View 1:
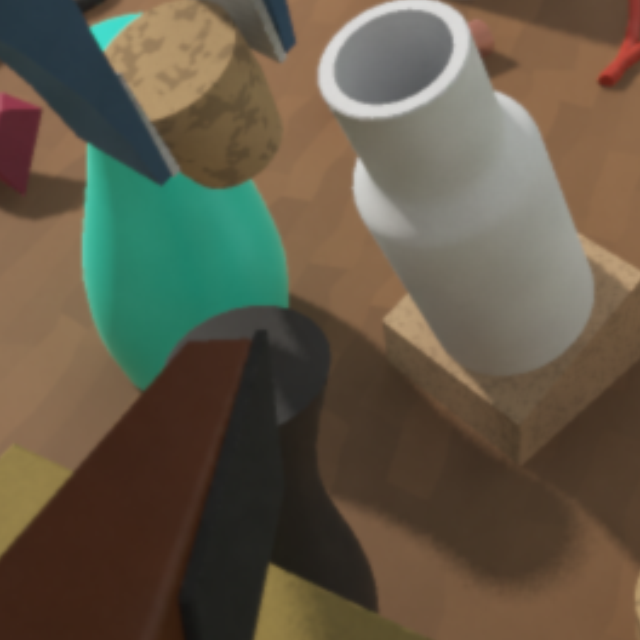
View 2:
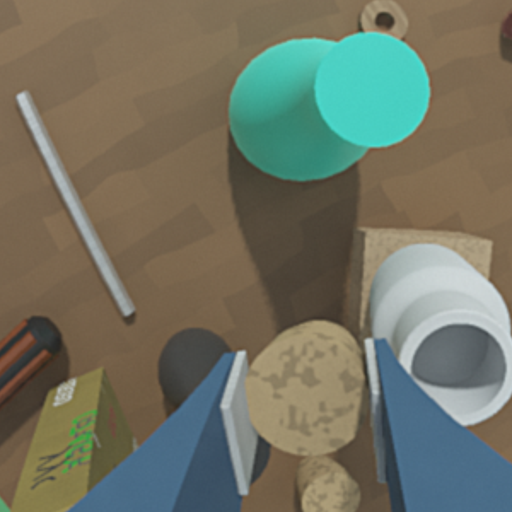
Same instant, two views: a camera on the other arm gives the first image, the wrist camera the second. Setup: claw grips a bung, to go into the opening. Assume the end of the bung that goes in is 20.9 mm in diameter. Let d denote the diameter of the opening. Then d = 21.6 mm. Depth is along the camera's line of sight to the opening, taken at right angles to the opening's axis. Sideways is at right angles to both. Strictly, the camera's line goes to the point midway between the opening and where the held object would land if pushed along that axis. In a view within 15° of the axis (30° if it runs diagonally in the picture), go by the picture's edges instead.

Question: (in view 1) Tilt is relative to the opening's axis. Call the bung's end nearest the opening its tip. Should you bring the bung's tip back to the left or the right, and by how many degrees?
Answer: The left, 3°

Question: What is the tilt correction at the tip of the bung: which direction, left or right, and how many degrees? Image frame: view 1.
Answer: Left, 3°

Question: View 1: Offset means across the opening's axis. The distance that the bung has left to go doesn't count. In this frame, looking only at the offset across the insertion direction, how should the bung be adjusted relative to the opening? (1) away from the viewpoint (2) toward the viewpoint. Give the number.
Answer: 1

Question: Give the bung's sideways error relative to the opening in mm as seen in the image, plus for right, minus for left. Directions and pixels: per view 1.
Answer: -29 mm

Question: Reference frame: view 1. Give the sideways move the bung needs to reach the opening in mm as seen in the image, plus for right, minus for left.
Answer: +29 mm
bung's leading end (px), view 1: (234, 143)
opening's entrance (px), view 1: (393, 55)
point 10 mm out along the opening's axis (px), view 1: (373, 15)
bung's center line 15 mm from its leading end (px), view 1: (188, 87)
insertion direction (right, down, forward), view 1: [0.25, 0.63, 0.73]
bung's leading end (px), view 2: (320, 359)
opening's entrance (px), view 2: (459, 370)
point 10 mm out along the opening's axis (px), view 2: (465, 385)
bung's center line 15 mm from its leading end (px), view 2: (310, 384)
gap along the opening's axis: 8 mm
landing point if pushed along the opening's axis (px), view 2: (322, 349)
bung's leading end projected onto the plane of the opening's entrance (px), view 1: (253, 171)

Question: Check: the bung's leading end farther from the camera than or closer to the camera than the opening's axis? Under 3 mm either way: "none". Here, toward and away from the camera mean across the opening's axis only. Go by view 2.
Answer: closer

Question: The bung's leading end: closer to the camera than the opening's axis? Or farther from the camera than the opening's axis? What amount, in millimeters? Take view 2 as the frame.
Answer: 9 mm closer

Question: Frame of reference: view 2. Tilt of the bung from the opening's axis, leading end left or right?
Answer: right
